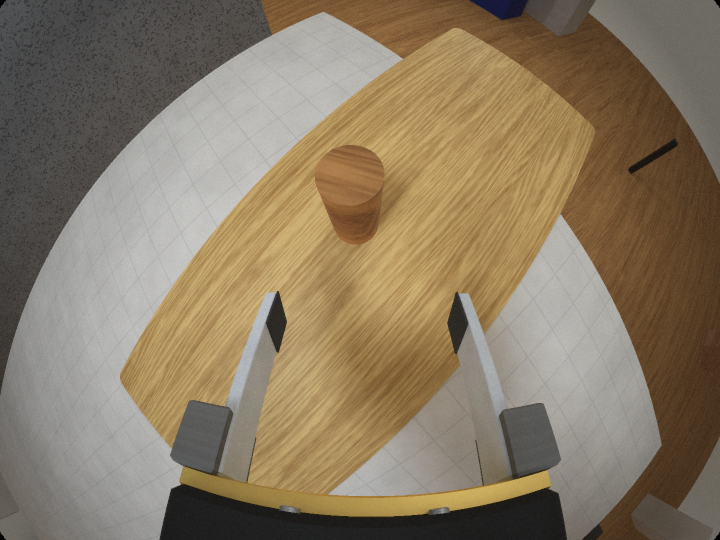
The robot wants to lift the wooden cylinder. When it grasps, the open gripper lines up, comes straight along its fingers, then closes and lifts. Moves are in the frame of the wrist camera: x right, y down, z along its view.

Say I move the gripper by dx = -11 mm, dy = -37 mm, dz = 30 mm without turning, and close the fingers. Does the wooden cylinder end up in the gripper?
No.
